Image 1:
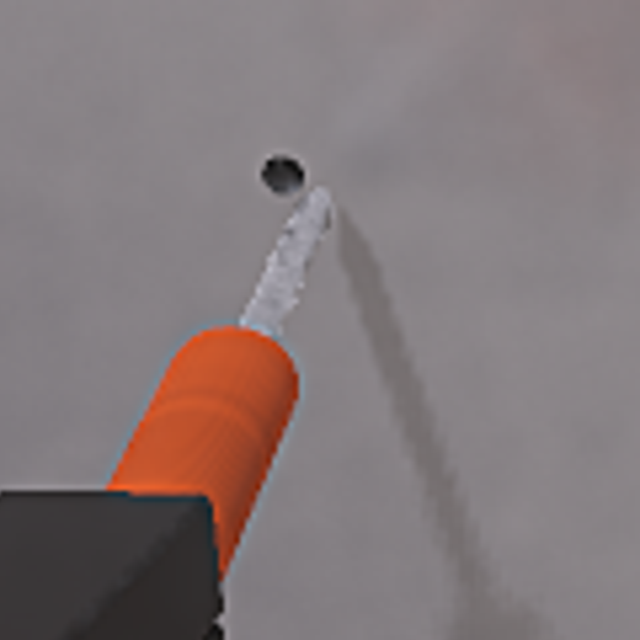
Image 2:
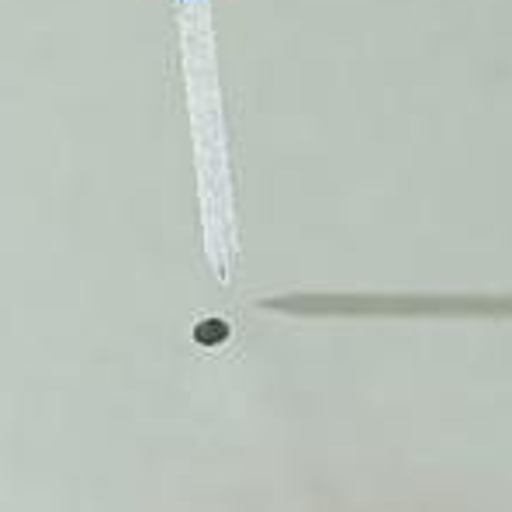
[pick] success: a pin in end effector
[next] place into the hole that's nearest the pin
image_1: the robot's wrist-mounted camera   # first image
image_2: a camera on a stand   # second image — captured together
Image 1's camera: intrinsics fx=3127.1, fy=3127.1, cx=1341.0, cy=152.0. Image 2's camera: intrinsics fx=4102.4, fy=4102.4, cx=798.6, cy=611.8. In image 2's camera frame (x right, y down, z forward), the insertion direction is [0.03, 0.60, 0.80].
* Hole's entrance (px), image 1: (283, 175)
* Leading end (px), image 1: (324, 190)
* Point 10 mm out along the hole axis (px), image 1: (233, 231)
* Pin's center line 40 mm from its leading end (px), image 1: (194, 469)
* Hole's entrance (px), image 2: (211, 332)
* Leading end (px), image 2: (225, 282)
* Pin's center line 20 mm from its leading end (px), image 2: (200, 66)
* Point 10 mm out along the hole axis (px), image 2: (191, 238)
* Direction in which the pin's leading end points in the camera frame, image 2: [-0.02, 0.68, 0.73]
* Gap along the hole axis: 2 mm
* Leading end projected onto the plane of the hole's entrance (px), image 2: (229, 301)
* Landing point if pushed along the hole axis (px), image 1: (333, 179)
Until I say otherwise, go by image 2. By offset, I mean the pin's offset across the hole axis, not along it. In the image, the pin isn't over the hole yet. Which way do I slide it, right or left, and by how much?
Left, 2 mm
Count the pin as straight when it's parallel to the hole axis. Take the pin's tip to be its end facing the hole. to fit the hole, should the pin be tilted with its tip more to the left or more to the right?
right
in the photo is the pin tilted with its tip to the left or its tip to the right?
left
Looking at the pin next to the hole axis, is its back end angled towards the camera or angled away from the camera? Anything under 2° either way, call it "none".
Away
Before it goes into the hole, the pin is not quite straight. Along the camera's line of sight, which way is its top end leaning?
Away from the camera
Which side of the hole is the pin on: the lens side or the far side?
the far side
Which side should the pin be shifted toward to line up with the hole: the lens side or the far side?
the lens side
